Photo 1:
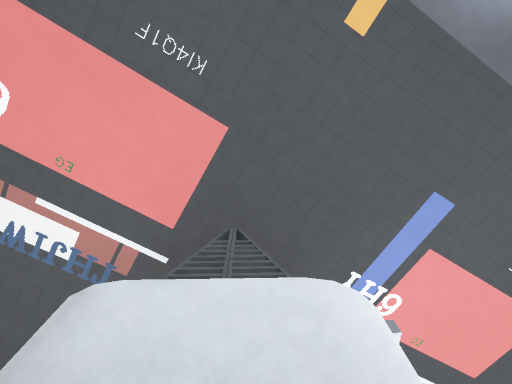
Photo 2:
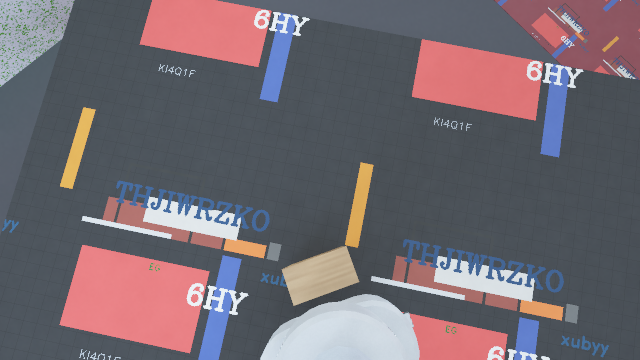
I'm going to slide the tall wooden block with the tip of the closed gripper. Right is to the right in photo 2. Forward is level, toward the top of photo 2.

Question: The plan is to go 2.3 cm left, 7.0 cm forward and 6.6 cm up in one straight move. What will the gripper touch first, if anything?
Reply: The tall wooden block
